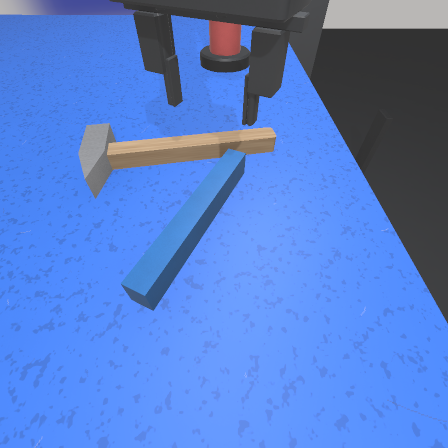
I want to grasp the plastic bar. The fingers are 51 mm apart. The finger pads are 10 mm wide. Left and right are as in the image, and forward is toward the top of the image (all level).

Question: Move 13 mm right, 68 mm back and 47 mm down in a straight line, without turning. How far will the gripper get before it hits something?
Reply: All the way
